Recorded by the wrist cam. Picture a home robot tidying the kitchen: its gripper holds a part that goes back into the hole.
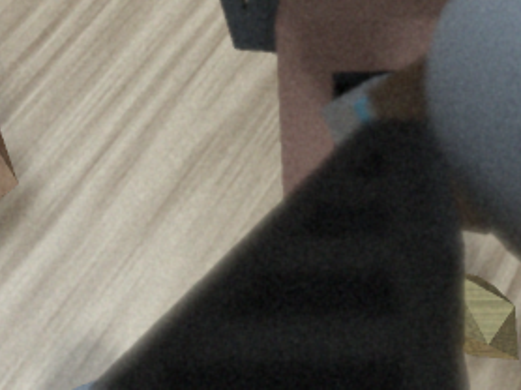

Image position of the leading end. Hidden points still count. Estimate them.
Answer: [367, 136]
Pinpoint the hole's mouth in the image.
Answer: [370, 116]
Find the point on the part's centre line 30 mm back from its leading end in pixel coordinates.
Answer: [474, 131]
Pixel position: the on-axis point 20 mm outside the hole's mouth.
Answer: [374, 204]
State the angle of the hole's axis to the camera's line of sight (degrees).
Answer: 27°
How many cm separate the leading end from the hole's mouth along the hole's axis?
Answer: 0.96 cm
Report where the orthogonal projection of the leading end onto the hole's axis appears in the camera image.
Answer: [371, 155]
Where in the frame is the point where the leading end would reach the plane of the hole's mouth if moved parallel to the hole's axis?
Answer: [365, 98]
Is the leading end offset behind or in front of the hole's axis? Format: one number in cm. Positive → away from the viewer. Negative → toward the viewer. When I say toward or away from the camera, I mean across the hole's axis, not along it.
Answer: -0.25
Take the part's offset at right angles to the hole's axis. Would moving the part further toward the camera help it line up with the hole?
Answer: No
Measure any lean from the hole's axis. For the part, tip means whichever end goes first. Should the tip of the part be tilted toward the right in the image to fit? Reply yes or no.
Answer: yes
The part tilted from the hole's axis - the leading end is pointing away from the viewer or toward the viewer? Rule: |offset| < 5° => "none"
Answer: Away
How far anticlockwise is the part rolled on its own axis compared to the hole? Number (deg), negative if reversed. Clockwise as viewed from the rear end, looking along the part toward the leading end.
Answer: +23
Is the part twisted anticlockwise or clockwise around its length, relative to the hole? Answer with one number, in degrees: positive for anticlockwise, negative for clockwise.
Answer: +23
